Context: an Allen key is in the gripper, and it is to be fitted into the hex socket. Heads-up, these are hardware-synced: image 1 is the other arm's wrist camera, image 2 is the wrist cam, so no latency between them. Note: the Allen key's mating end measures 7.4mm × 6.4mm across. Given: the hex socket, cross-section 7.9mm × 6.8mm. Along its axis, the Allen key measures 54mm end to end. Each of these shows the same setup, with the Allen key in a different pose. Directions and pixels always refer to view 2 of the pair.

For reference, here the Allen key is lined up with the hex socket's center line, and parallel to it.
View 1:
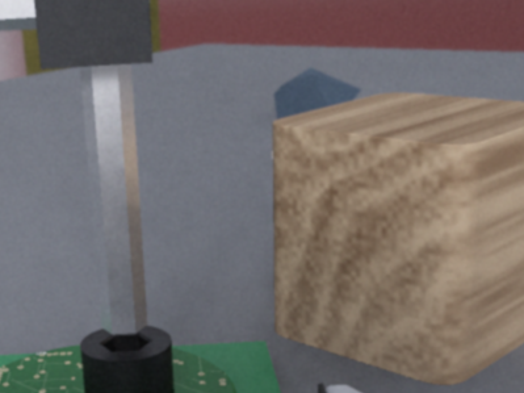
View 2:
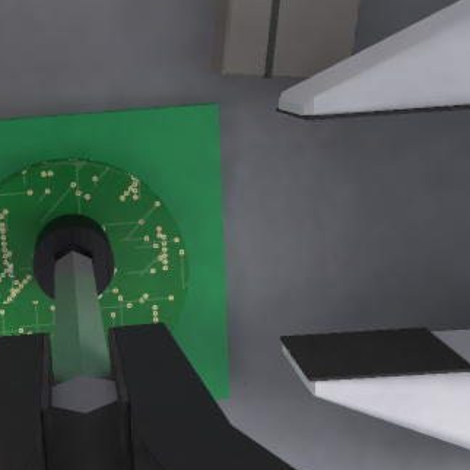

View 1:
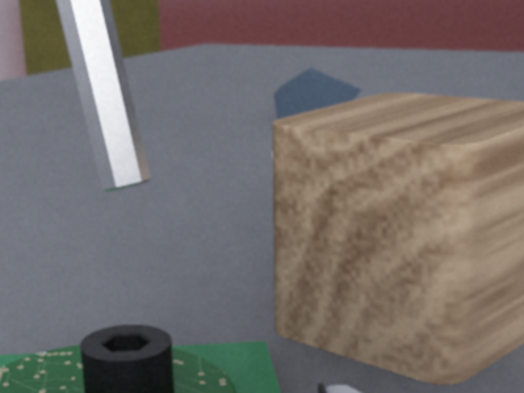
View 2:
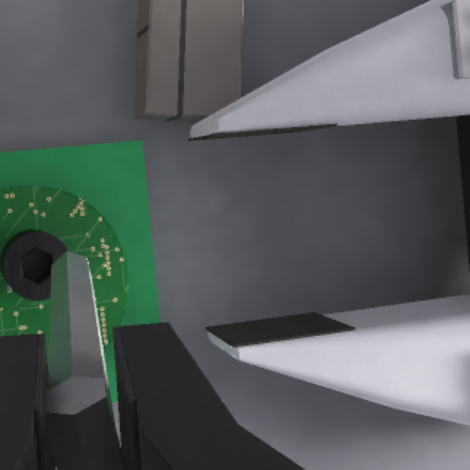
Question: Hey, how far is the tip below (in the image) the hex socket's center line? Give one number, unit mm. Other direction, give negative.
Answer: -2.3

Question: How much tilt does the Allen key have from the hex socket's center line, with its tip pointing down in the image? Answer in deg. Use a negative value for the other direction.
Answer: -11
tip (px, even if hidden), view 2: (71, 270)
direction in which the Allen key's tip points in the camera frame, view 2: [-0.03, -0.16, 0.99]

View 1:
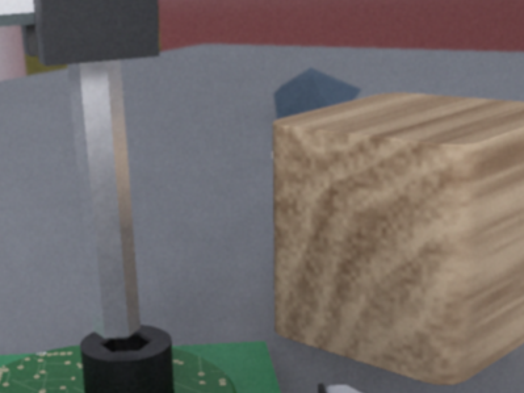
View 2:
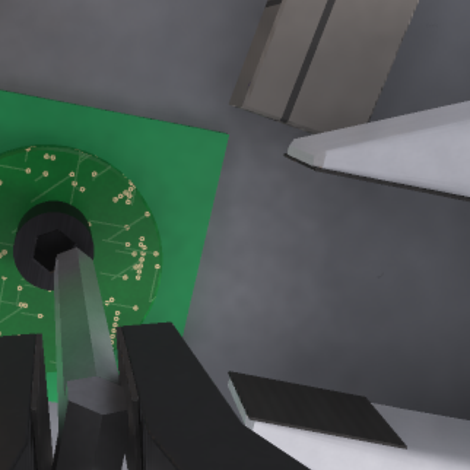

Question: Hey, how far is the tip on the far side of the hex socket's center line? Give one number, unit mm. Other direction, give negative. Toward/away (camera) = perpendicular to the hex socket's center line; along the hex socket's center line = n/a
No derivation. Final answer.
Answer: +1.8

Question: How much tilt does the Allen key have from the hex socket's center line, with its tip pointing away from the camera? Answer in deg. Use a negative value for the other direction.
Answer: -1
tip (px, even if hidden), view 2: (73, 266)
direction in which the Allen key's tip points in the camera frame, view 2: [-0.05, -0.18, 0.98]

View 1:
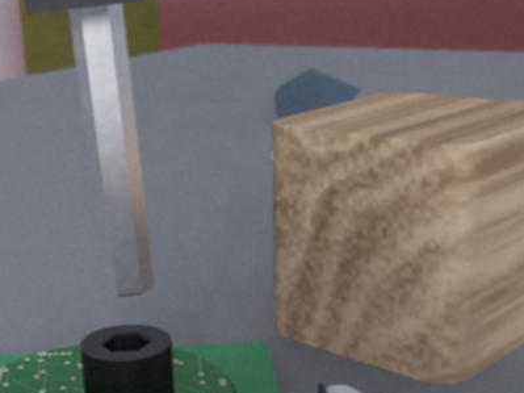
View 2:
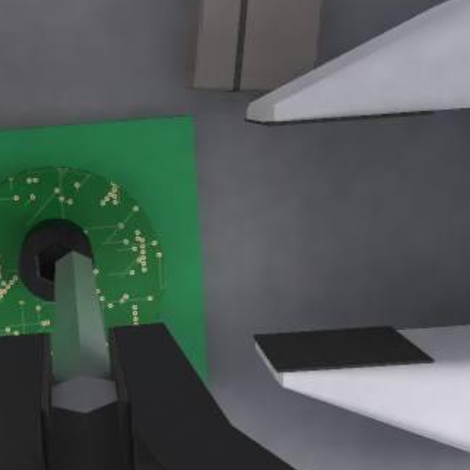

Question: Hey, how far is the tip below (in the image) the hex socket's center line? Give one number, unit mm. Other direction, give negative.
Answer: -1.7

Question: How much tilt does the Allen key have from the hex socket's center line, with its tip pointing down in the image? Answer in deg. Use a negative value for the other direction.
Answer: -3
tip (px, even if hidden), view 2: (74, 269)
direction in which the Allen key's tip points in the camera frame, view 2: [-0.03, -0.16, 0.99]

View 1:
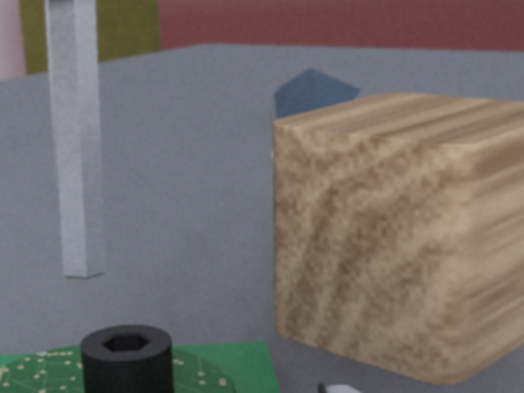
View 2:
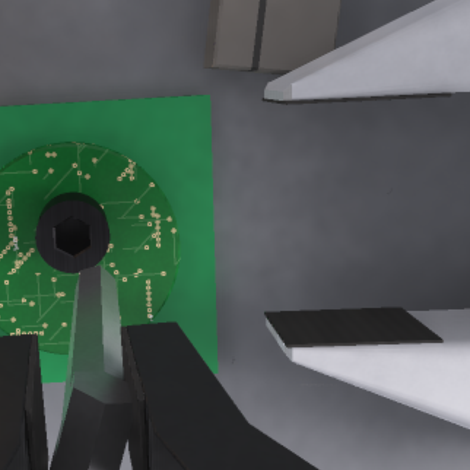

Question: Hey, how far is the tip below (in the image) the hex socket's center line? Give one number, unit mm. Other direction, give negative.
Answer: +5.3

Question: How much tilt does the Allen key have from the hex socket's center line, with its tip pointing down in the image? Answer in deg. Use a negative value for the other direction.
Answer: +2
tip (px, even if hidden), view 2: (95, 283)
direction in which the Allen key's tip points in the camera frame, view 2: [0.02, -0.10, 0.99]

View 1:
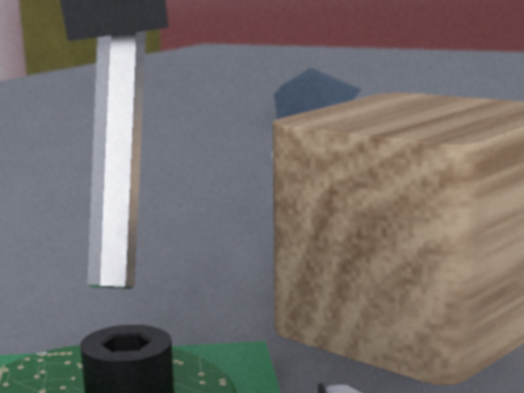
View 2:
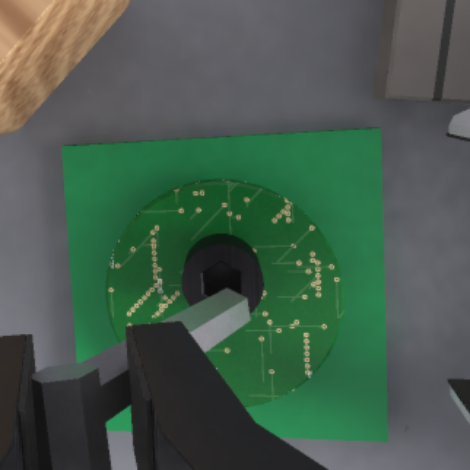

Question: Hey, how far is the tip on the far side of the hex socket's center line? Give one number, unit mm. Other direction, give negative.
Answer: +1.6

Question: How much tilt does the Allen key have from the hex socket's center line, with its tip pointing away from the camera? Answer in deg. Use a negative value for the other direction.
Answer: +6
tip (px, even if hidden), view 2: (231, 309)
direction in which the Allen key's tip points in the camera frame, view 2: [0.53, -0.02, 0.85]
